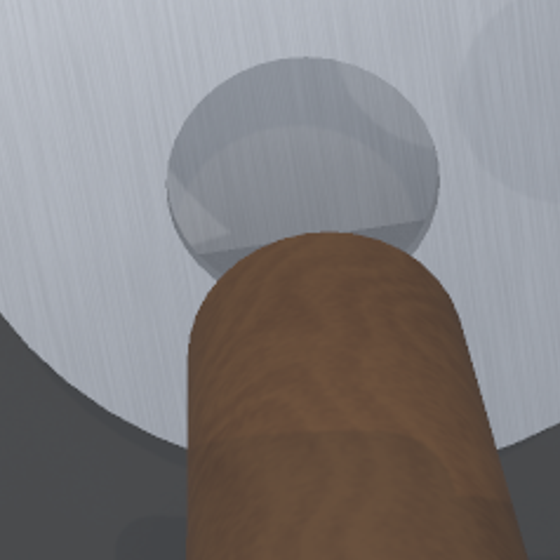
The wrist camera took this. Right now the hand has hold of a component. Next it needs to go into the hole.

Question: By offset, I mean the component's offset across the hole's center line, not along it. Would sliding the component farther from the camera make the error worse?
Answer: Yes
